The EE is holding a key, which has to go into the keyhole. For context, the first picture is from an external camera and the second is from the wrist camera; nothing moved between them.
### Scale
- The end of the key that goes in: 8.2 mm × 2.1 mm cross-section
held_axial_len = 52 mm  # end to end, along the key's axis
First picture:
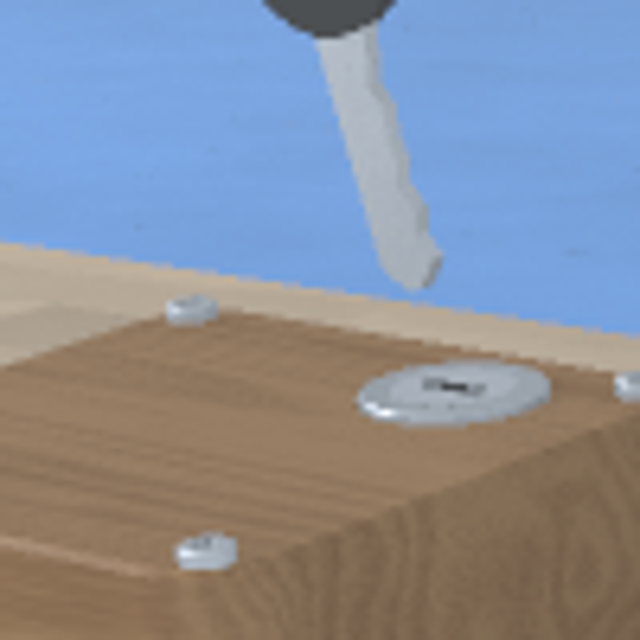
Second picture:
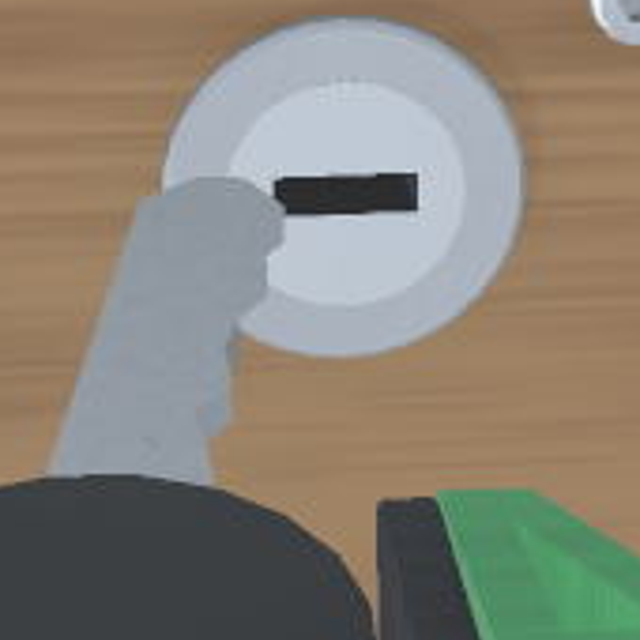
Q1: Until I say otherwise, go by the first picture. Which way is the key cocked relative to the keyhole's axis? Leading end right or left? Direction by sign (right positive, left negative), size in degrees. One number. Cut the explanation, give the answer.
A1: 12
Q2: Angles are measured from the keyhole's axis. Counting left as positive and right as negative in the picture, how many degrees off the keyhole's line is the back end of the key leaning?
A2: 12°
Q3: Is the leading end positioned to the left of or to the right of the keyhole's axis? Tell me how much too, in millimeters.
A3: Left, 2.8 mm
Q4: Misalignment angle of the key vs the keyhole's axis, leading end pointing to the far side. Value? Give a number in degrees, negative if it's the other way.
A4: -5
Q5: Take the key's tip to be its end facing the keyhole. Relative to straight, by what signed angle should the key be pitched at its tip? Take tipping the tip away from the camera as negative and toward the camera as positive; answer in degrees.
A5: -5°
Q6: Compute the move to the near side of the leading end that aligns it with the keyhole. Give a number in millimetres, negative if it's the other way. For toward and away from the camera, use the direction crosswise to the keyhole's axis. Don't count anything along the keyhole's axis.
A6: 8.4
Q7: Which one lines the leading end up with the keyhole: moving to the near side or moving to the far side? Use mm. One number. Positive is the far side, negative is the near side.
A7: -8.4
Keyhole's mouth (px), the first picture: [453, 387]
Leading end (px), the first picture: [421, 287]
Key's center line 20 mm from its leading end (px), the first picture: [371, 113]
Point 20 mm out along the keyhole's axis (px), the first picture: [441, 209]
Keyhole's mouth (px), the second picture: [344, 194]
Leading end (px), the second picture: [223, 194]
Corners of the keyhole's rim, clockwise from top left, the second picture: [272, 177], [417, 172], [417, 211], [272, 217]
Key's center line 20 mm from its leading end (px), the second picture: [167, 393]
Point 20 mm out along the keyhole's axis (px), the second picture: [392, 348]
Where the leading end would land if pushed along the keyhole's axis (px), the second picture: [211, 131]
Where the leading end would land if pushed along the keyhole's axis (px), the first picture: [426, 368]
